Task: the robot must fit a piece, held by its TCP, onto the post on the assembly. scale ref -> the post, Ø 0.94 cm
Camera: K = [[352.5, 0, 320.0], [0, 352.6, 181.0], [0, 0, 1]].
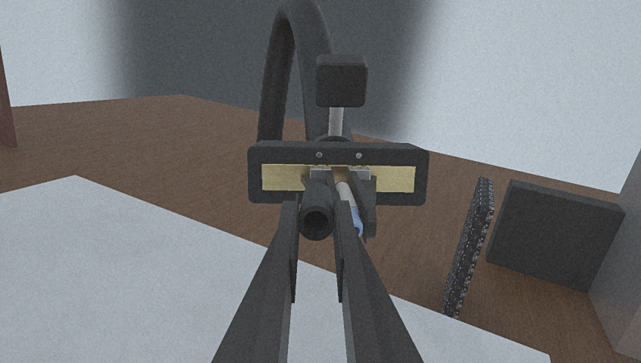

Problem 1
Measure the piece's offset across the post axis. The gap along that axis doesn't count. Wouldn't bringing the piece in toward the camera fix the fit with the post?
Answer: No
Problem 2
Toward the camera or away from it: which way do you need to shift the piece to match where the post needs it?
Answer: Away
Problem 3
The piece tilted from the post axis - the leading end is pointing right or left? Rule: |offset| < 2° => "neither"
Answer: neither
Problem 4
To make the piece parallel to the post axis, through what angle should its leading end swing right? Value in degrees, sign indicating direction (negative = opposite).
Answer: -1
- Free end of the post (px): (355, 231)
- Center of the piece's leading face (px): (317, 196)
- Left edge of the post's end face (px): (348, 232)
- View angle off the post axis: 21°
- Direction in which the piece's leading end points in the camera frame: [0.01, -0.21, 0.98]
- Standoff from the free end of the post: 0.2 mm
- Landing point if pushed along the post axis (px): (317, 196)
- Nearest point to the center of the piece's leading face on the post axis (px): (355, 231)
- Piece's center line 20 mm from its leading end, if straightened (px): (317, 207)
